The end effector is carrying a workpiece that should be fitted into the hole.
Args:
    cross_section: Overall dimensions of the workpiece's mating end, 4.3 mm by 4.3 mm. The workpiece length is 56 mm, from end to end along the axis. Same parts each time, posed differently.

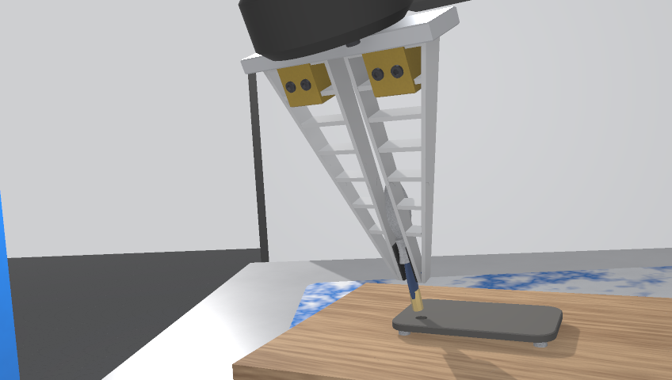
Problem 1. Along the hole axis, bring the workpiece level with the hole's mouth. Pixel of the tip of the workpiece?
(418,316)

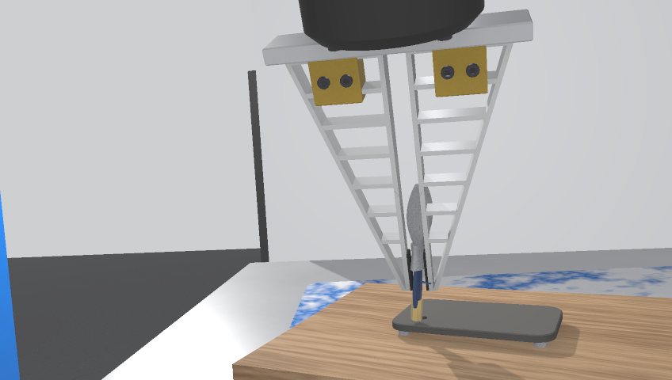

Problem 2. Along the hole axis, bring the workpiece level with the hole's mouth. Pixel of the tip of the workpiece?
(416,322)

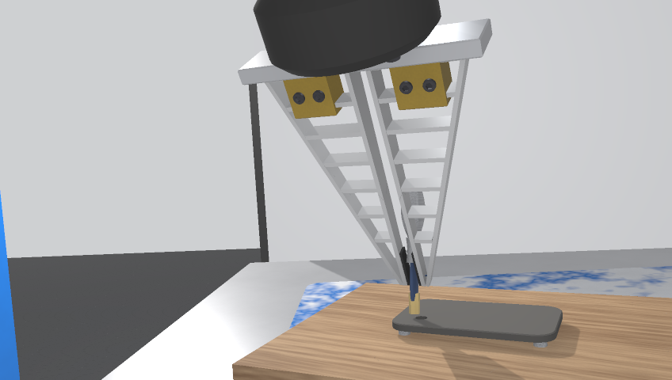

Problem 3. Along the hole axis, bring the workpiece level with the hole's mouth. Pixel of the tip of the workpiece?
(414,317)

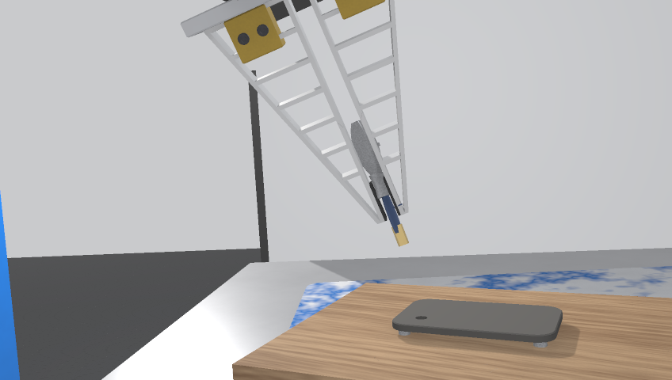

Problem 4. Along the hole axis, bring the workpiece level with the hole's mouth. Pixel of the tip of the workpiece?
(407,316)

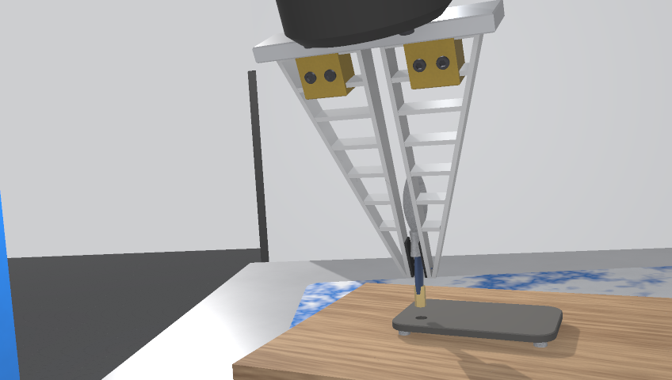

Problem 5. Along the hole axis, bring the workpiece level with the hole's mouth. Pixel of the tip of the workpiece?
(421,317)
